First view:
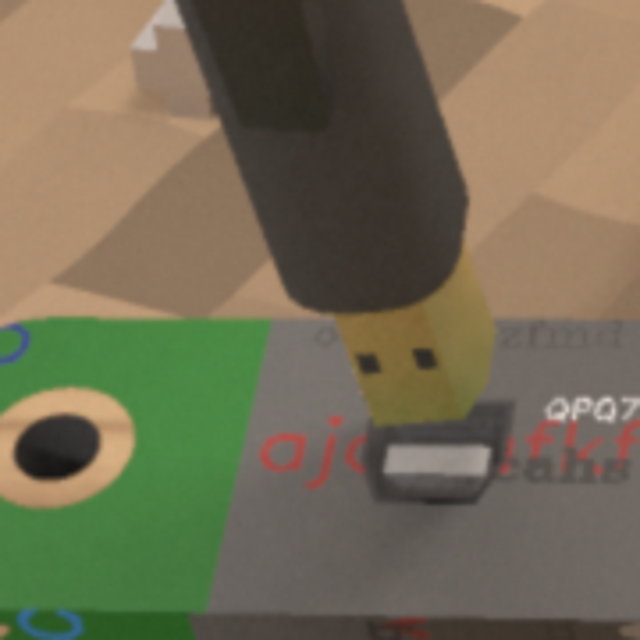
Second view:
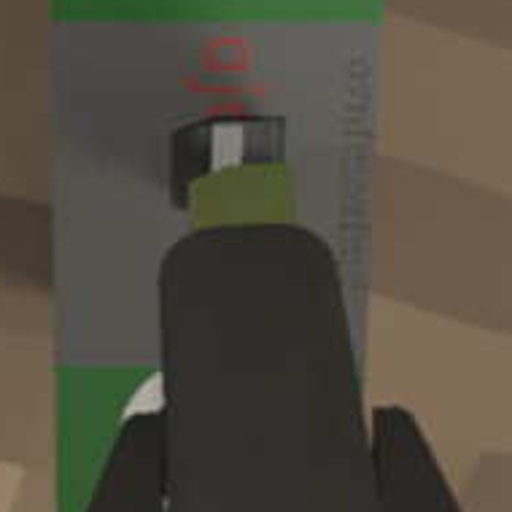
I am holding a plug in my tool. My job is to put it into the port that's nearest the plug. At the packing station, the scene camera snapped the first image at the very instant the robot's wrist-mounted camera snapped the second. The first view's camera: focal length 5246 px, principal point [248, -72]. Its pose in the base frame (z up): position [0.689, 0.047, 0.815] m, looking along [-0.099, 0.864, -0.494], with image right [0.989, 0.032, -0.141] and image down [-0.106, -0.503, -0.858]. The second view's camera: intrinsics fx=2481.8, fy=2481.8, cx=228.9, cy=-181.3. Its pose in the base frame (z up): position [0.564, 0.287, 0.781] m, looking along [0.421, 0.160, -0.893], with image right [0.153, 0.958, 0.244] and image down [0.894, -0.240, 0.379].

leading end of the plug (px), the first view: [427, 381]
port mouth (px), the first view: [434, 451]
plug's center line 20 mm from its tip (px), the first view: [343, 149]
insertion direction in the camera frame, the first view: [0.18, 0.72, 0.67]
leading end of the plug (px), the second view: [239, 213]
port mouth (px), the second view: [227, 169]
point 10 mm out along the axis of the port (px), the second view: [230, 242]
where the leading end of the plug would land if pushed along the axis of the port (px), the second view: [237, 173]
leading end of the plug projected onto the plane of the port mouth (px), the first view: [442, 442]
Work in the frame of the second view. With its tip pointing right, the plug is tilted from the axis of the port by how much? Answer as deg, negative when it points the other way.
-1
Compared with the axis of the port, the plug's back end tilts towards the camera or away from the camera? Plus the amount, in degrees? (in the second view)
towards, 5°
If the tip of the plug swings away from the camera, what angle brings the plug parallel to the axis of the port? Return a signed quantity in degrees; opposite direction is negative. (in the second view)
-5
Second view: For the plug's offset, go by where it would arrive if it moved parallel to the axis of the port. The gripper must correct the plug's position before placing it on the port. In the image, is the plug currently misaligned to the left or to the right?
To the right
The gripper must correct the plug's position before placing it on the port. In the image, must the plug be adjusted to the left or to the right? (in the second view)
To the left
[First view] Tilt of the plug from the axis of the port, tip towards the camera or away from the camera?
towards
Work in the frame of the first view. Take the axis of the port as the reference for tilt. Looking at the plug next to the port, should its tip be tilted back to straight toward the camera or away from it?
Its tip should be tilted back away from the camera.
